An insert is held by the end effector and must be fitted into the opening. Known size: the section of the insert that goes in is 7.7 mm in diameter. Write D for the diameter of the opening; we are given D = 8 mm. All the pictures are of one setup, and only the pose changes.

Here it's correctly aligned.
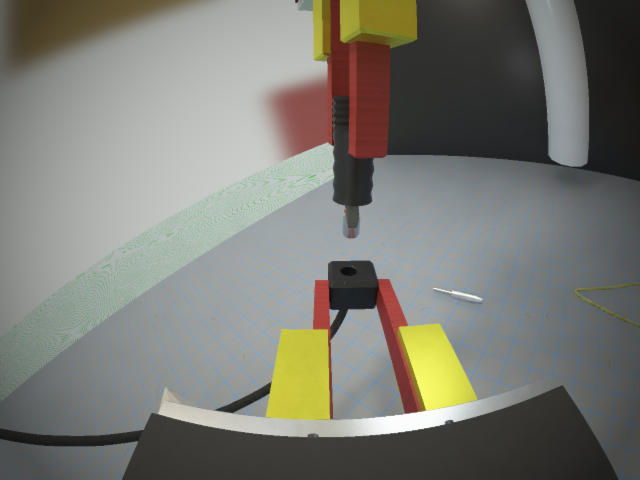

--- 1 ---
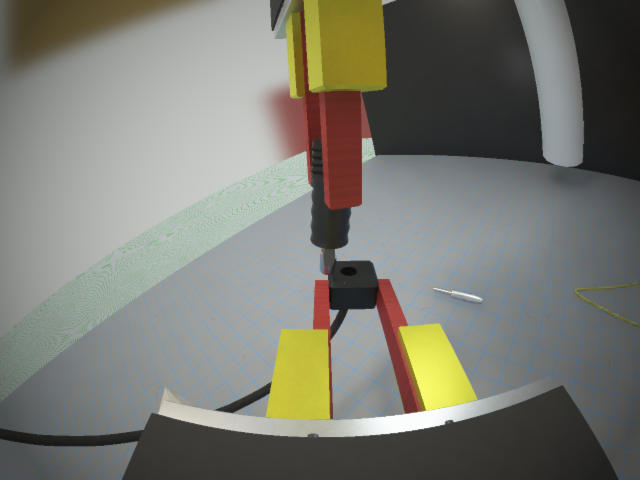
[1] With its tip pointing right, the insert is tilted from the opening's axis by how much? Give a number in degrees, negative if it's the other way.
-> -3
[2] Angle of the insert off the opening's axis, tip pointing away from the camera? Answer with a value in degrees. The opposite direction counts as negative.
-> 0
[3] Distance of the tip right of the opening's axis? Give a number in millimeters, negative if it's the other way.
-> -10.3
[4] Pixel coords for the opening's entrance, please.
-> (348, 270)
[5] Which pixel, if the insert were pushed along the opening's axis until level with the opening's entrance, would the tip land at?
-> (327, 274)

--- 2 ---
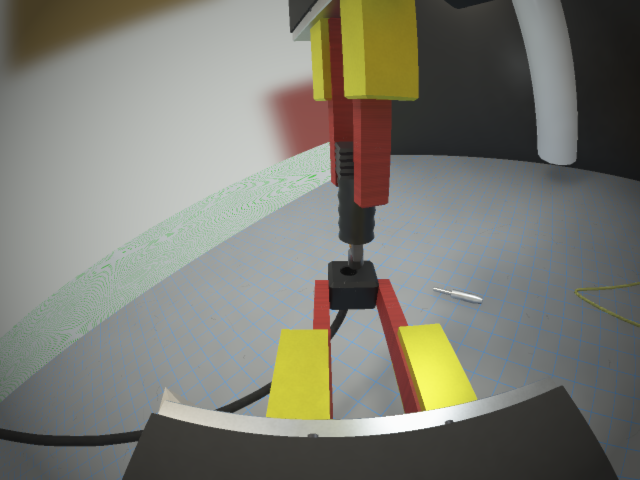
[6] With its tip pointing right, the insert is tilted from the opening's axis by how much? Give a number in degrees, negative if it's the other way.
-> 2
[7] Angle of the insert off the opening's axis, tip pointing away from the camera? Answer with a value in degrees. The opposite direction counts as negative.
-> 1
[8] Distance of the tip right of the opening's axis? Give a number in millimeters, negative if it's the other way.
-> 3.2
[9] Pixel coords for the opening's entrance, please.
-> (348, 270)
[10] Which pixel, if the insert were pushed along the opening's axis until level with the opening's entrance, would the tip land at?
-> (355, 266)

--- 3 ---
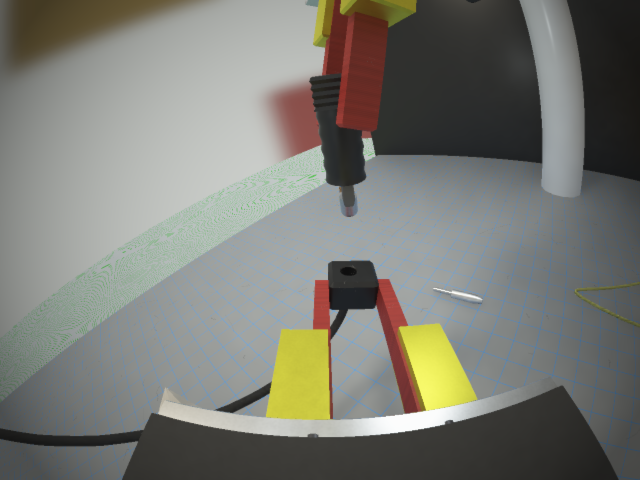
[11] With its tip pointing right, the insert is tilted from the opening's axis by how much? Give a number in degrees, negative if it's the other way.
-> 7
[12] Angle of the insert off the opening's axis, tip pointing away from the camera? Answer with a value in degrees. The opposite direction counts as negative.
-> 8
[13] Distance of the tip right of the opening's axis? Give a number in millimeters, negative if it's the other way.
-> -0.9
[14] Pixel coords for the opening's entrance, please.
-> (348, 270)
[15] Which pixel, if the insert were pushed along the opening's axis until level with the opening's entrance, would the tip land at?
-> (347, 267)

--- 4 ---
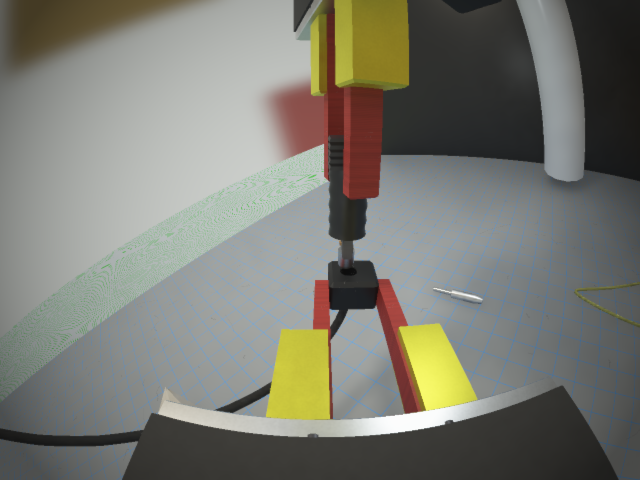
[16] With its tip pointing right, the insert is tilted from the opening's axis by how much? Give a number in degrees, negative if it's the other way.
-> 0
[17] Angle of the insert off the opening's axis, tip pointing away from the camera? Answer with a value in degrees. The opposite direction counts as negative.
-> -2
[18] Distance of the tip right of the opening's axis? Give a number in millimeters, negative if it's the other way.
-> -1.7
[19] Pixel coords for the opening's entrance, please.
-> (348, 270)
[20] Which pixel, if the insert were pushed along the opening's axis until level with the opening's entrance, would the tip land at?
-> (345, 271)

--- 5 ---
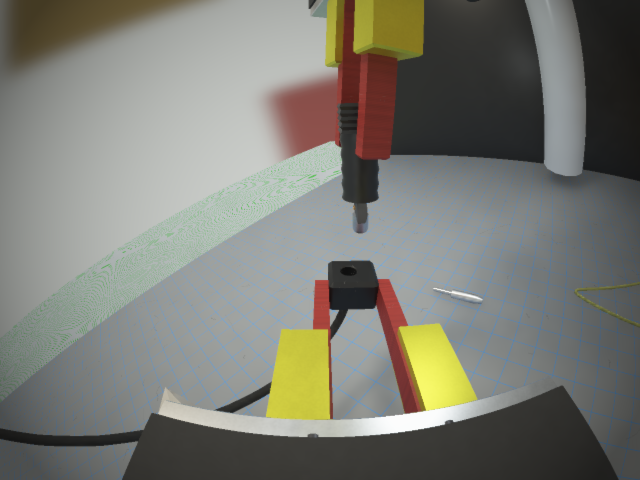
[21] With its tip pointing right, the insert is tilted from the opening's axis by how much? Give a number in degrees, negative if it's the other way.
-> 3
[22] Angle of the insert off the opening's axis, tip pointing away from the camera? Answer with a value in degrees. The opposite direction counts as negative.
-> 1
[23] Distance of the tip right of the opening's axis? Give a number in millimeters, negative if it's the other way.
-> 4.4
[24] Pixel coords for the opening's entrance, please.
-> (348, 270)
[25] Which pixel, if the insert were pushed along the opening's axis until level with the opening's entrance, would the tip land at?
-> (358, 260)

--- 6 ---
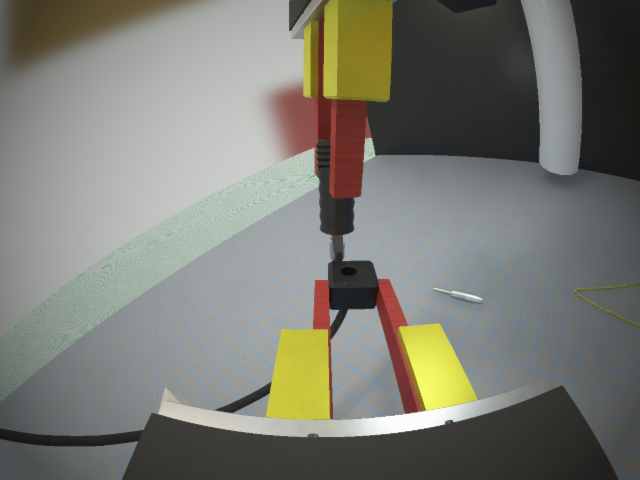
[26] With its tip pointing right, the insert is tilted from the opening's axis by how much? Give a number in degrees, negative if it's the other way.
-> 2
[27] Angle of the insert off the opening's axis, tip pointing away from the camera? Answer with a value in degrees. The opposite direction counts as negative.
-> -3
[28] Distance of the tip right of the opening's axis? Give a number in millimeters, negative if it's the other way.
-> -6.1
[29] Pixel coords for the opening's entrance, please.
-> (348, 270)
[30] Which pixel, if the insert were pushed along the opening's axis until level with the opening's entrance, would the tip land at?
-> (337, 260)

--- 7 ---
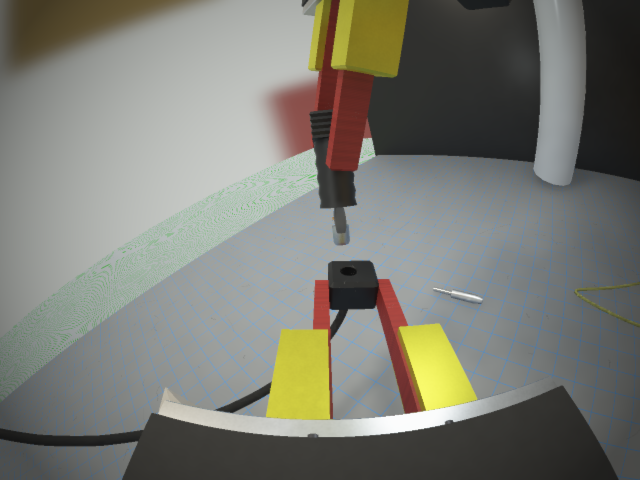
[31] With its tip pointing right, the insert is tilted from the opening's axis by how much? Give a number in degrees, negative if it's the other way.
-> 7
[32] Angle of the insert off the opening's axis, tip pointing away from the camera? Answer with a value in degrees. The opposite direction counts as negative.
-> -18
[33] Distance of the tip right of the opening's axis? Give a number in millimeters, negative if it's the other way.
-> -3.8
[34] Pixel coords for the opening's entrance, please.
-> (348, 270)
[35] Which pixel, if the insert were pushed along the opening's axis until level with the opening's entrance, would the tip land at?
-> (341, 270)
